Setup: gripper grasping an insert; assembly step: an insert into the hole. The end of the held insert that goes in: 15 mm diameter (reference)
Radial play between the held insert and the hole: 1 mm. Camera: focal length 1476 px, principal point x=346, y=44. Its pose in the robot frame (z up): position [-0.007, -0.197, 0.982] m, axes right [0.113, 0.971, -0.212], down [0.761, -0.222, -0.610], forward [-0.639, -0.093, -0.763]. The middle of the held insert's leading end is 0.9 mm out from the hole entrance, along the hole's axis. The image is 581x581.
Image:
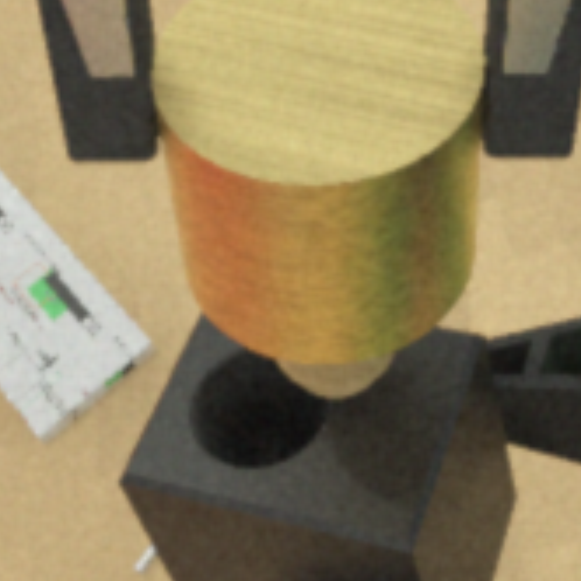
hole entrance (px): x=260, y=403
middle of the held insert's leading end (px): x=336, y=360
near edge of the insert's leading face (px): x=349, y=395
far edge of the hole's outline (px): x=243, y=350
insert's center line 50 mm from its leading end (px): x=318, y=67
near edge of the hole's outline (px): x=279, y=460
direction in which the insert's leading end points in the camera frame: [0.03, 0.73, 0.68]
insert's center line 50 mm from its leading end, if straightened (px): x=244, y=73
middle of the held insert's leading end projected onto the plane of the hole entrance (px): x=337, y=364
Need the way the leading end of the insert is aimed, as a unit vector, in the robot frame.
[0.12, -0.19, -0.97]
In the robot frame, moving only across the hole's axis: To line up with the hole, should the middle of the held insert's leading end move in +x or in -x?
+x
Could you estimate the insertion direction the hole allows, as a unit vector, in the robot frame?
[0.14, -0.05, -0.99]
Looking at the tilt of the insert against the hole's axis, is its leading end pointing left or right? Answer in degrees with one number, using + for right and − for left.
-8
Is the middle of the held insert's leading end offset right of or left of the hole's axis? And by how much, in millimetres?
right, 10.4 mm
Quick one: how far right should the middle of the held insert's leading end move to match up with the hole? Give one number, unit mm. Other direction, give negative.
-10.4
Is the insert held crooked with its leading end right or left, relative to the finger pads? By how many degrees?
right, 2°
